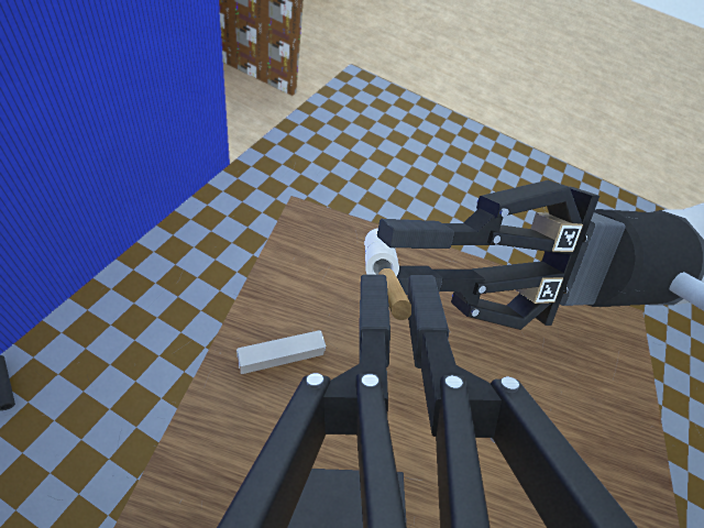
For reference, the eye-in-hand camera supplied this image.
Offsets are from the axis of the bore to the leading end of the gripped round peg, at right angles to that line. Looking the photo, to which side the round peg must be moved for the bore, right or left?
Left

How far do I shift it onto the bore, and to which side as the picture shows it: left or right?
1.4 mm to the left

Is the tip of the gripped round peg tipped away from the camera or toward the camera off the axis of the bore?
away

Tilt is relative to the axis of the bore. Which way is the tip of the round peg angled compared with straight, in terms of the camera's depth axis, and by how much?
Away from the camera, 5°

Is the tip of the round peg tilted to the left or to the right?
The tip is tilted to the left.

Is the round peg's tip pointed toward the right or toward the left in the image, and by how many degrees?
Toward the left, 5°
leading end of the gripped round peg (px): [386, 276]
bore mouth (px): [382, 268]
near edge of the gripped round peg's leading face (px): [385, 268]
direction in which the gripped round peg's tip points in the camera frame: [-0.06, -0.27, 0.96]
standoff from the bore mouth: 9.7 mm
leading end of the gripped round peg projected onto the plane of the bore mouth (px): [385, 268]
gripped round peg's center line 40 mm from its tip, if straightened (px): [392, 318]
